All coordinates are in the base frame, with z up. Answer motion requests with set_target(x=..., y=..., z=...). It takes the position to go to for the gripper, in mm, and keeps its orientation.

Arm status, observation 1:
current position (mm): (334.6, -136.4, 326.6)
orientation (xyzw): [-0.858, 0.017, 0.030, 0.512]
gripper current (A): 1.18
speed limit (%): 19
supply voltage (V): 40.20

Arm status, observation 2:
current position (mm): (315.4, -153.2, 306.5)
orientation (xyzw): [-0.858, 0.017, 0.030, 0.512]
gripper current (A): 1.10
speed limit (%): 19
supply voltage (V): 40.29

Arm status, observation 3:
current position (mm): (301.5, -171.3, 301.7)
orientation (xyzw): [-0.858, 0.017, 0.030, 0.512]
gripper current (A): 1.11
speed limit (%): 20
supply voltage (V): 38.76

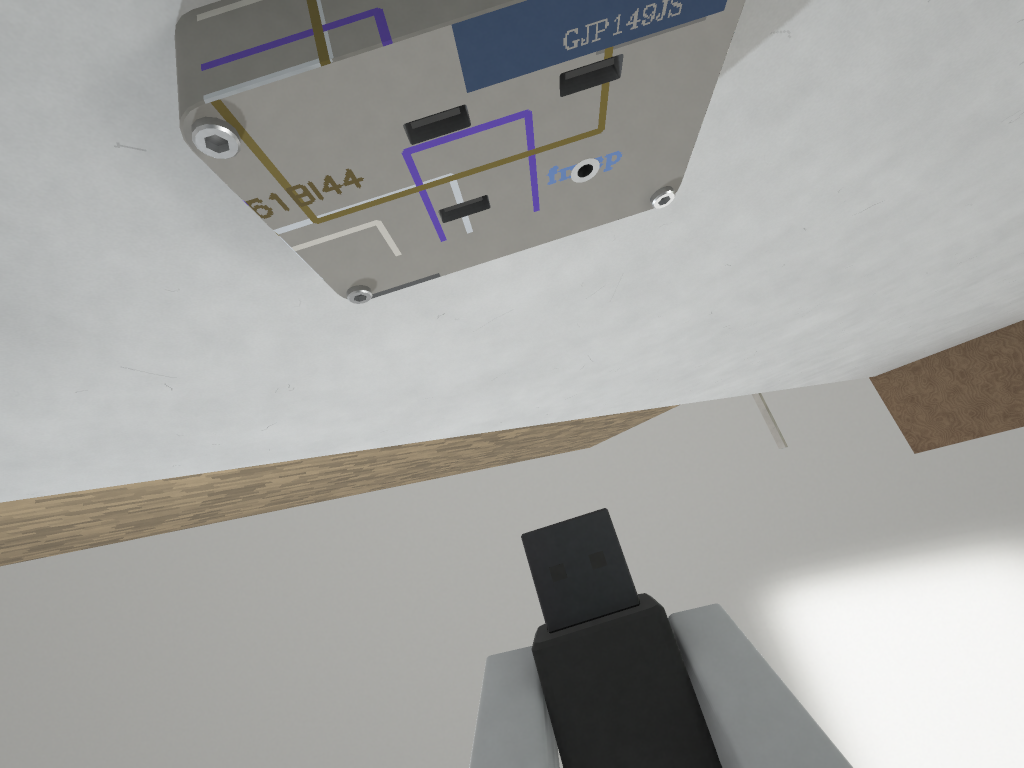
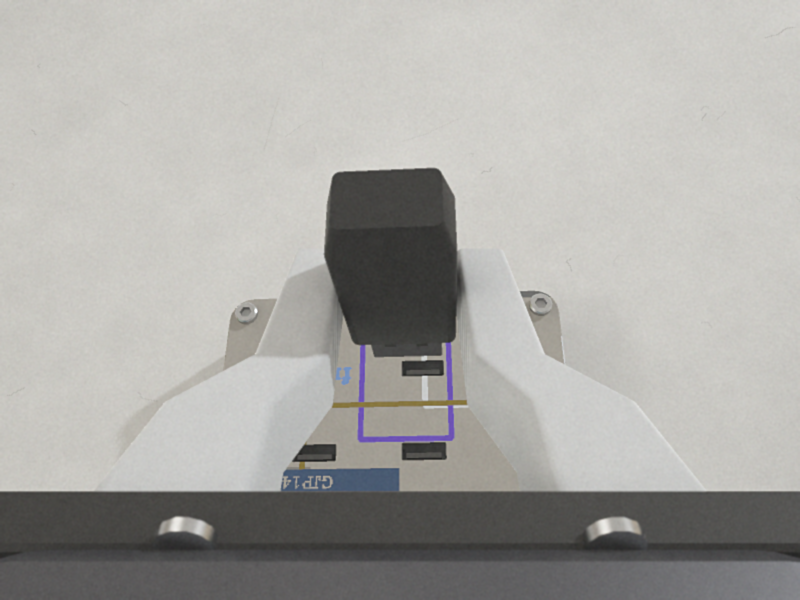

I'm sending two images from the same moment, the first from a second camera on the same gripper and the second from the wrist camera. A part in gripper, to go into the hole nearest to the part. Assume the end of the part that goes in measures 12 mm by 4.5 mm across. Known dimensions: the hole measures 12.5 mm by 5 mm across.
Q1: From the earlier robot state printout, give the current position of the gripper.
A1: (301.5, -171.3, 301.7)

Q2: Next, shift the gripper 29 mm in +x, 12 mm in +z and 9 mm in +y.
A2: set_target(x=330.5, y=-162.3, z=313.7)

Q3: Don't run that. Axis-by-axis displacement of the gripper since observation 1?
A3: (-33.1, -34.9, -24.9)

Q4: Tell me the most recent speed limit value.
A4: 20%
